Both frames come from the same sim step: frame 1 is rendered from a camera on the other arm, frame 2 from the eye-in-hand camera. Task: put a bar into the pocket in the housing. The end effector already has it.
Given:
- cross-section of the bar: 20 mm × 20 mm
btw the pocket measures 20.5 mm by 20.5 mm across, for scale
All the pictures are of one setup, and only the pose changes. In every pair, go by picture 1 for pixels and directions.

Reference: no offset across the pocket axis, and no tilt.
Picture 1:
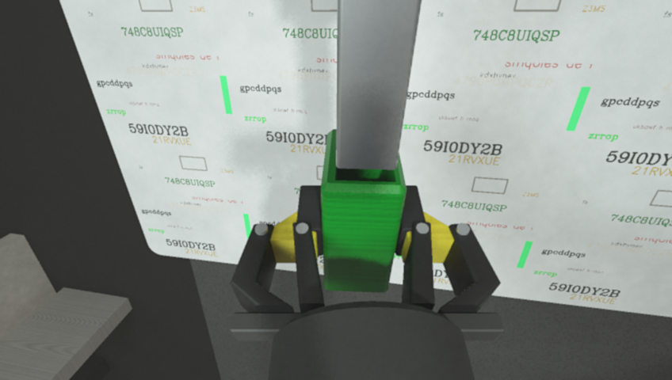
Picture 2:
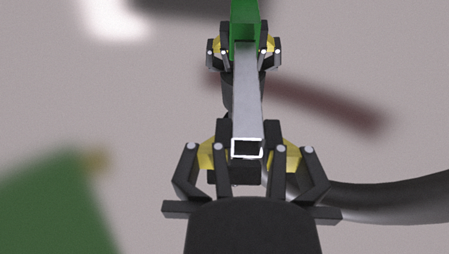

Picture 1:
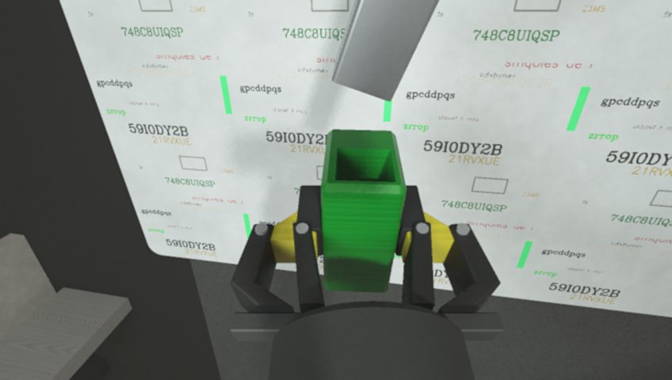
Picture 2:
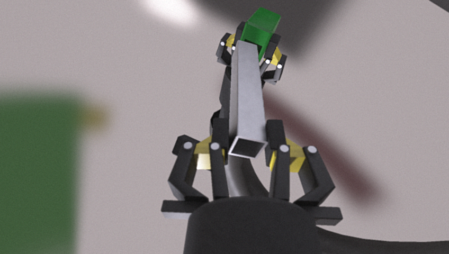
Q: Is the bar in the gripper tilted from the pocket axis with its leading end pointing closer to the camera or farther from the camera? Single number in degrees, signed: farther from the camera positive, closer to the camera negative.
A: 0
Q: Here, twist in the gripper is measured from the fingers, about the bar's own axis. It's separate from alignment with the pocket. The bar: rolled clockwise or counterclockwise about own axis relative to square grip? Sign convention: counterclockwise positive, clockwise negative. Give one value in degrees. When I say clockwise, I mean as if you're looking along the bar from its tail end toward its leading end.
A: -16
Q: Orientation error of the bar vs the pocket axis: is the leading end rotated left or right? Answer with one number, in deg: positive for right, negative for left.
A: -18
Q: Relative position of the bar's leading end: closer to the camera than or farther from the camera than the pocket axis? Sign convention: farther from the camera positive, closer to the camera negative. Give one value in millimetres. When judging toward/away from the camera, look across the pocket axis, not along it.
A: 9.7
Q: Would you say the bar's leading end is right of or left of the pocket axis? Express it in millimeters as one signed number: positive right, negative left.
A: -2.9
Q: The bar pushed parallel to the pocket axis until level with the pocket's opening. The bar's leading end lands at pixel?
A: [357, 149]
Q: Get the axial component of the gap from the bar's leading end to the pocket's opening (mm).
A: 27.0 mm

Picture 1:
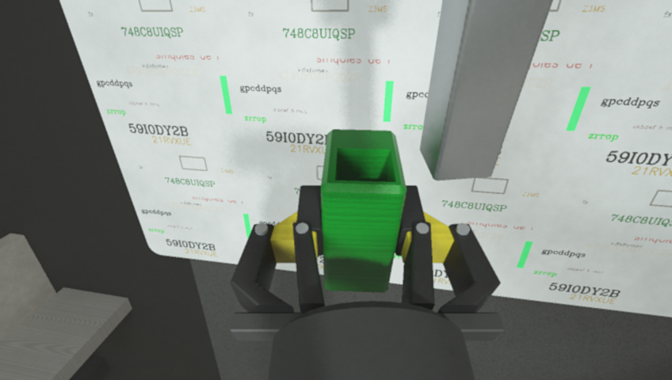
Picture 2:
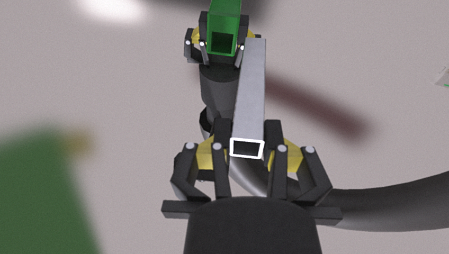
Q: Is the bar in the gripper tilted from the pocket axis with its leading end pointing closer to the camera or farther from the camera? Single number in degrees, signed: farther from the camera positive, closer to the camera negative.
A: 2
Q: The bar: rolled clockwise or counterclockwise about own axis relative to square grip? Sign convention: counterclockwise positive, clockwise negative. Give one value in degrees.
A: 0
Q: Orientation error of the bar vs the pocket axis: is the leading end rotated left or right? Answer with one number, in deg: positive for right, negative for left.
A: 2
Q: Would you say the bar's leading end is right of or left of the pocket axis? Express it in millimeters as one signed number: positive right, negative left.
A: 30.7
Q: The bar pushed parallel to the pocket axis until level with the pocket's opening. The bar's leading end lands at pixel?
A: [452, 165]
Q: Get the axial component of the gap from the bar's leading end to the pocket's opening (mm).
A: 1.8 mm

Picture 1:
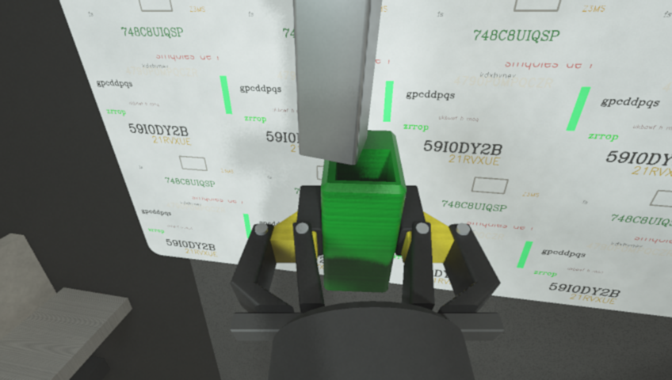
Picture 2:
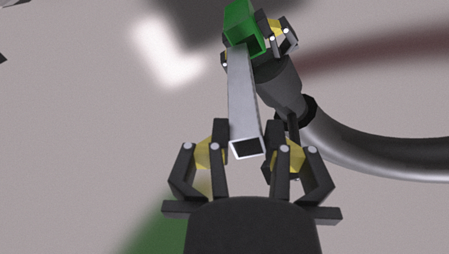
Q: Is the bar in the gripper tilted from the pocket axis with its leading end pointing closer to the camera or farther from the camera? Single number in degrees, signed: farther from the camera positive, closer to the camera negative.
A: 0
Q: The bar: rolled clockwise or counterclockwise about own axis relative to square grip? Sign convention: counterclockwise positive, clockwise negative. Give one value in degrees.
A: 17
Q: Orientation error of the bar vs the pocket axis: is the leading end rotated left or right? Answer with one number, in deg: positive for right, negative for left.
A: -2
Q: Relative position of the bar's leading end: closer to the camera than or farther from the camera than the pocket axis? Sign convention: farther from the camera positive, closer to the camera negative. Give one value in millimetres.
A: 1.4
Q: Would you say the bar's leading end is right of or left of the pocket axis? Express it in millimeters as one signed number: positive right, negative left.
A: -11.0
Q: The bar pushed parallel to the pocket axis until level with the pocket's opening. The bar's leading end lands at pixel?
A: [334, 160]
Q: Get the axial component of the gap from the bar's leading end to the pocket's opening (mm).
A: 6.7 mm

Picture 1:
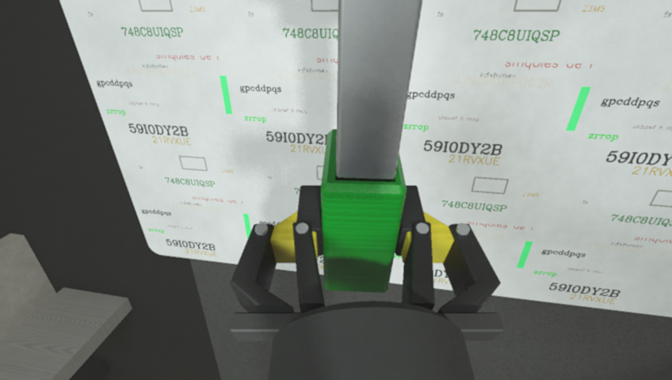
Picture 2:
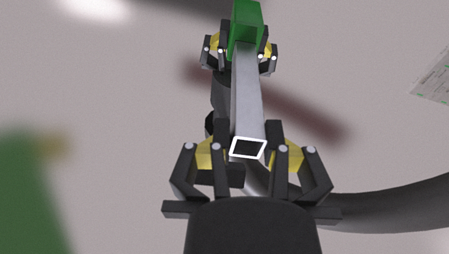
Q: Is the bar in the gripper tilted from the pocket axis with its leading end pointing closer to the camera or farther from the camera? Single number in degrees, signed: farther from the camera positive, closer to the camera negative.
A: 0
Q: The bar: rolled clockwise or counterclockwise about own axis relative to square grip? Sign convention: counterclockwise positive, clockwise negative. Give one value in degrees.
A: -9
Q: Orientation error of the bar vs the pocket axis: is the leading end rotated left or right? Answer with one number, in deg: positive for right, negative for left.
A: 0
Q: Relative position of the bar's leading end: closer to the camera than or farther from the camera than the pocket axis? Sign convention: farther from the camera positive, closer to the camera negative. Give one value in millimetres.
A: 0.0
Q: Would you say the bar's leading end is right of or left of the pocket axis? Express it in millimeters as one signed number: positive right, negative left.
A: 0.0
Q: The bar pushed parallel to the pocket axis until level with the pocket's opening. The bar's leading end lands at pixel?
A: [364, 163]
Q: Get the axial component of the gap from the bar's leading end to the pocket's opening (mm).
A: 1.1 mm
